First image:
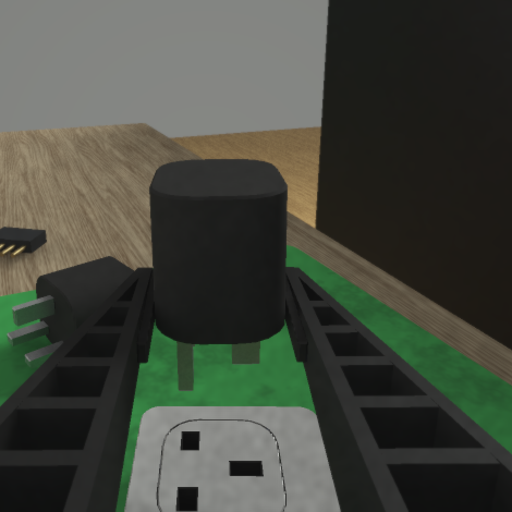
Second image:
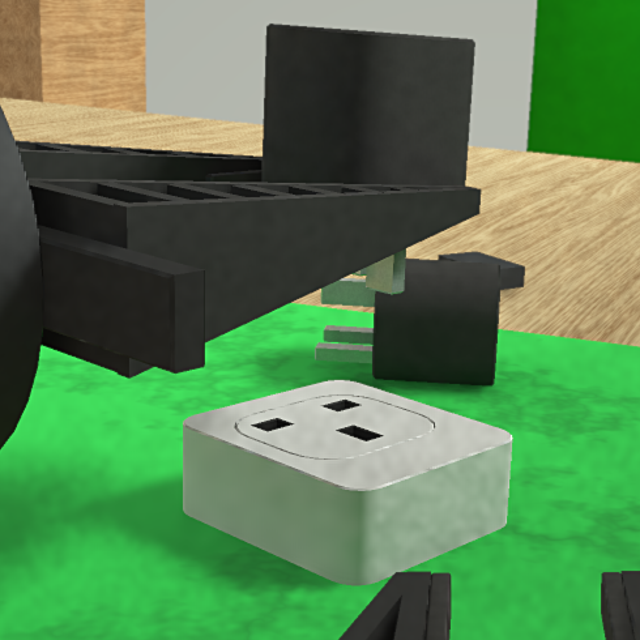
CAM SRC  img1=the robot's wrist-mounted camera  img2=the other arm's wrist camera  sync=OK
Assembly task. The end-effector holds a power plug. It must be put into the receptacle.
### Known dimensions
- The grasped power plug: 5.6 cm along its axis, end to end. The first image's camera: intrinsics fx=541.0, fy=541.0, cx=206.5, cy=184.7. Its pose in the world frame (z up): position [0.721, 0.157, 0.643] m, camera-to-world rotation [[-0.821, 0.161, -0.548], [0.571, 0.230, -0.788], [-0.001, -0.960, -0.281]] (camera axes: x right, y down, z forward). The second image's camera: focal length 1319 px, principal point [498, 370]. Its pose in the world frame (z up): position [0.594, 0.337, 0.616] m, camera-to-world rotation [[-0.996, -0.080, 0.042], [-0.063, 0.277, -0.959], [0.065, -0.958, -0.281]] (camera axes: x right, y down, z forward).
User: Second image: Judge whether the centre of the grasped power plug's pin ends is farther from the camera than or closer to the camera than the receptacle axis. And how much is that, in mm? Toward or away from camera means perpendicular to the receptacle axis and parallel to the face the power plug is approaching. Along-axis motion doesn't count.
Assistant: 4.9 mm farther
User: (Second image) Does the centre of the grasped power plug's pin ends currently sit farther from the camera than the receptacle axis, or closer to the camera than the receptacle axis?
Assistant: farther
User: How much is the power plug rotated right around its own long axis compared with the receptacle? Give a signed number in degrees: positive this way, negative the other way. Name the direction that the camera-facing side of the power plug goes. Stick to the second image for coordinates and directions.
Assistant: 0.8
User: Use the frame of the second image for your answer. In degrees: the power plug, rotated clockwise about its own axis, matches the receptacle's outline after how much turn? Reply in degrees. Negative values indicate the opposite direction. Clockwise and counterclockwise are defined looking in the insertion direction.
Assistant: 0.8
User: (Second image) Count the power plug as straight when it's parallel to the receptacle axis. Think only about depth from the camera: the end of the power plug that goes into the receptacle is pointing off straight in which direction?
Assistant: Toward the camera
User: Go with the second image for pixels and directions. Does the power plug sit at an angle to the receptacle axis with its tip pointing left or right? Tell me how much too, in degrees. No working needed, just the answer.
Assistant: 0.8° left
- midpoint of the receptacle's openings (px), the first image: [220, 468]
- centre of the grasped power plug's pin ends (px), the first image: [220, 361]
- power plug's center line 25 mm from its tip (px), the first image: [218, 282]
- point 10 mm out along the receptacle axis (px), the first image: [220, 440]
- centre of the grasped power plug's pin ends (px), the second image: [360, 285]
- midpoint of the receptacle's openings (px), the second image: [336, 424]
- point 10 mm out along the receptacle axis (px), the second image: [337, 383]
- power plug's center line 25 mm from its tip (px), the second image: [365, 175]
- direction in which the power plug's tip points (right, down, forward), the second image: [-0.07, 0.97, 0.24]
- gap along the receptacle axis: 32.0 mm
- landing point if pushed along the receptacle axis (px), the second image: [355, 418]
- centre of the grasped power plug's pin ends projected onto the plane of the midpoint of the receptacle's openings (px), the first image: [219, 451]
